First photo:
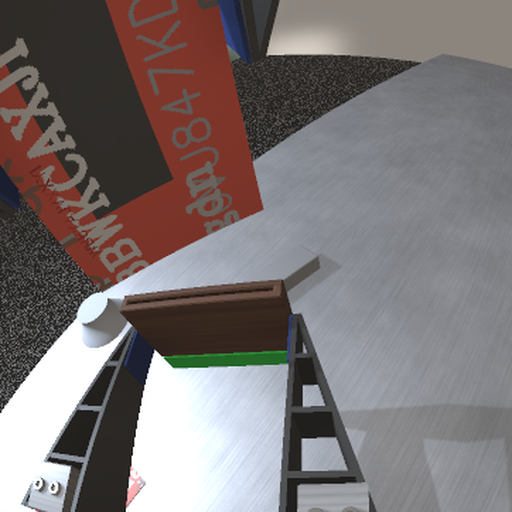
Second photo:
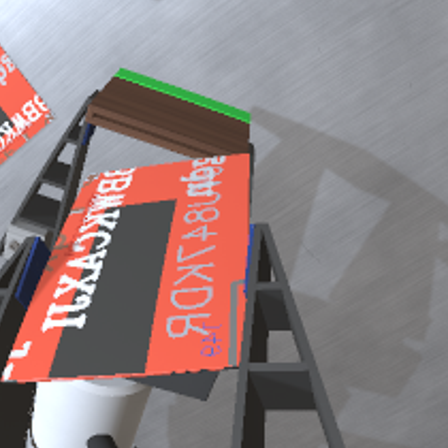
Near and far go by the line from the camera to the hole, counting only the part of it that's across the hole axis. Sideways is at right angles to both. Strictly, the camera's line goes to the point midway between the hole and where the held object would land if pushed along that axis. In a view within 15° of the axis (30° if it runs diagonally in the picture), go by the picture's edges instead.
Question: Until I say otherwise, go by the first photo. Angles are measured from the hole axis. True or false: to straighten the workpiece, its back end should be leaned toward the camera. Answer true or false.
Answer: false
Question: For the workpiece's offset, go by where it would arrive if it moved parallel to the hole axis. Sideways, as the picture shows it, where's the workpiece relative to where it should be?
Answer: Too far right
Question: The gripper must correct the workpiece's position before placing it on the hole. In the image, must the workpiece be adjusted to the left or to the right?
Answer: To the left
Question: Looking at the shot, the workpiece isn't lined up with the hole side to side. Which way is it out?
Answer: Right
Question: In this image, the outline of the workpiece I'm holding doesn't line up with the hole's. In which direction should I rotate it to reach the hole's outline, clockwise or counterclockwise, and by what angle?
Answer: Clockwise, 29°.
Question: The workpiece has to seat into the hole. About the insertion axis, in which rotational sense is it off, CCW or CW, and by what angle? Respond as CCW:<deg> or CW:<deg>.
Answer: CCW:29
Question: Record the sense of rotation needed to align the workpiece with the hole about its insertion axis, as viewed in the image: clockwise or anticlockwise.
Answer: clockwise
